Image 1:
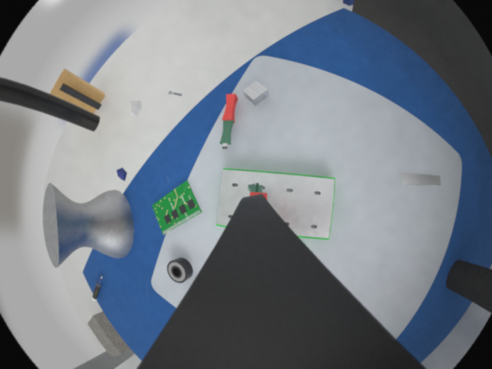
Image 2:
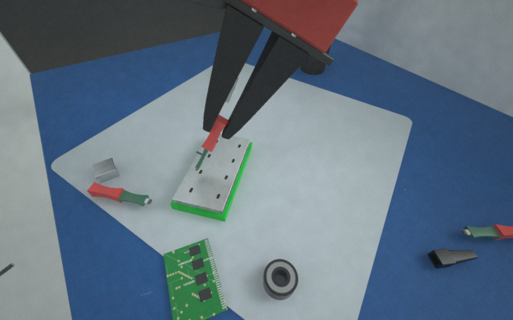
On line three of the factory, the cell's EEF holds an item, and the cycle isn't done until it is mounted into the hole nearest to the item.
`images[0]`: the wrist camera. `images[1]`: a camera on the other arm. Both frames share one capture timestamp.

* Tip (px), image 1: (254, 185)
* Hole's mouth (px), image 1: (261, 187)
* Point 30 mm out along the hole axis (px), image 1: (256, 183)
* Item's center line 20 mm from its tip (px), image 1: (256, 192)
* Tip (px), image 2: (197, 168)
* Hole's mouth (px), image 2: (200, 171)
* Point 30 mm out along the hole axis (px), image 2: (196, 154)
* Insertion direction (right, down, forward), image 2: [-0.03, 0.67, 0.74]
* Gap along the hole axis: 11 mm
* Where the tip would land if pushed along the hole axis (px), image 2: (198, 174)
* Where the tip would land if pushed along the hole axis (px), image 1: (256, 186)
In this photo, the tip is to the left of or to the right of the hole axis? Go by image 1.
Left
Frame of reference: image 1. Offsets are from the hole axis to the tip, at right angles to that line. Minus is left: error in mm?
-5 mm
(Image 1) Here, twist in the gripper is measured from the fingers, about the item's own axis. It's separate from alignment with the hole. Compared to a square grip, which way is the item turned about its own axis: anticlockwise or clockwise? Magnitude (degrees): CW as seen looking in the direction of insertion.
Unclear from this view: somewhere between 30 degrees clockwise and 8 degrees anticlockwise. A closer look or another angle would help.
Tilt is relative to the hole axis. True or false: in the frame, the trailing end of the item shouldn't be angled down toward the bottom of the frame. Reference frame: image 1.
True
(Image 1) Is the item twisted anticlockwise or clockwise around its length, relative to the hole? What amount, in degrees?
Unclear from this view: somewhere between 15 degrees clockwise and 23 degrees anticlockwise. I'd look again from closer, or from another side.
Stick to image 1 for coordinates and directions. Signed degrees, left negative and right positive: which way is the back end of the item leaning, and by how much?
+12°
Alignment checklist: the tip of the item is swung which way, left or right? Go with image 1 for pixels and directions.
left
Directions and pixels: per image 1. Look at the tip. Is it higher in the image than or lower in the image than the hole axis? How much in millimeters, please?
Higher, 1 mm
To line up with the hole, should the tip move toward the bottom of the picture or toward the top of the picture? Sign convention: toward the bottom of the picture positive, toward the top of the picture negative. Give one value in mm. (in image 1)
1
